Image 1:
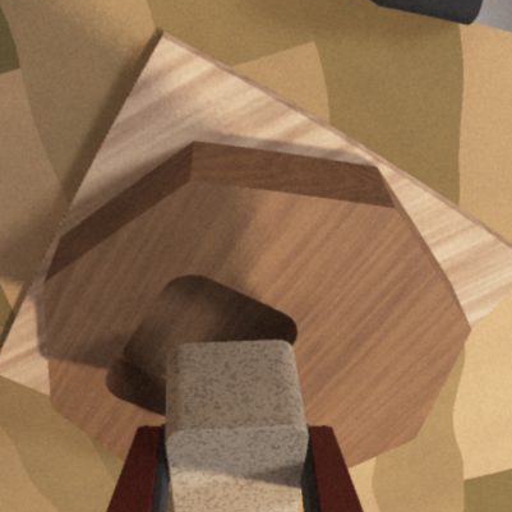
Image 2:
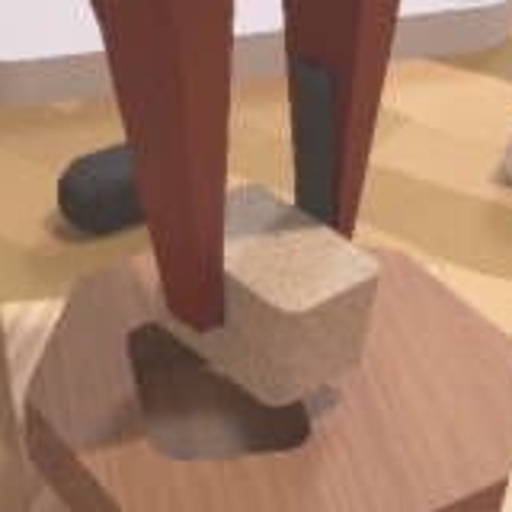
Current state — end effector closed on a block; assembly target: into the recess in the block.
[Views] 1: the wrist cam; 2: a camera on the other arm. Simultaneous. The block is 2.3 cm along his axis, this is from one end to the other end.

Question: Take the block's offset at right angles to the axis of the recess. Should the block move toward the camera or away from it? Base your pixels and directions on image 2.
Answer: toward

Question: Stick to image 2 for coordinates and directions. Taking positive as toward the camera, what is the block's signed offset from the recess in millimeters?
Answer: -3 mm

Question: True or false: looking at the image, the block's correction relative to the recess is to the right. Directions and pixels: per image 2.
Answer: False

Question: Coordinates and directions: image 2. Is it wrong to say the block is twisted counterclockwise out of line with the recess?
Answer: No

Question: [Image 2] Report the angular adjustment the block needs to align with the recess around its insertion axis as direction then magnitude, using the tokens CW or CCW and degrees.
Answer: CW 31

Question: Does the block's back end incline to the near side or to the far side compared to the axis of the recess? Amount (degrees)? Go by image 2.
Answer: far side, 1°

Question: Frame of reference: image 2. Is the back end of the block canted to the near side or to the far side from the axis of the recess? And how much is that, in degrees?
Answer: far side, 1°

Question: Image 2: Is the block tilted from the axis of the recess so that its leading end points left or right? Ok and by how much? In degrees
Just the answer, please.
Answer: left, 3°

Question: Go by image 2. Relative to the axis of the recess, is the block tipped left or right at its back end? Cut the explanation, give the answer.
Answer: right
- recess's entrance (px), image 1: (197, 360)
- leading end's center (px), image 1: (230, 400)
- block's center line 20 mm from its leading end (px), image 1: (236, 474)
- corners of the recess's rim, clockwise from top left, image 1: (179, 264), (310, 325), (211, 433), (96, 389)
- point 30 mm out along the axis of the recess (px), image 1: (193, 464)
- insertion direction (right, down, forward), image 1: [-0.01, -0.61, 0.79]
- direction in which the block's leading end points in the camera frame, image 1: [-0.06, -0.63, 0.78]
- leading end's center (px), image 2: (256, 338)
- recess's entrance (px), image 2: (215, 383)
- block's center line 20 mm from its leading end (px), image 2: (268, 255)
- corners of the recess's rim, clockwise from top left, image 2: (121, 324), (270, 311), (318, 447), (154, 463)
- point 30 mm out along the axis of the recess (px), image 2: (223, 263)
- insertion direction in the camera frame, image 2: [0.01, 0.70, 0.71]
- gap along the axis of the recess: 10 mm
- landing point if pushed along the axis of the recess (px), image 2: (253, 375)
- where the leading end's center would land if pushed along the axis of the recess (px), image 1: (230, 369)

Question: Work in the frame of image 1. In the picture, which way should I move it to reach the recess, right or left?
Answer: left
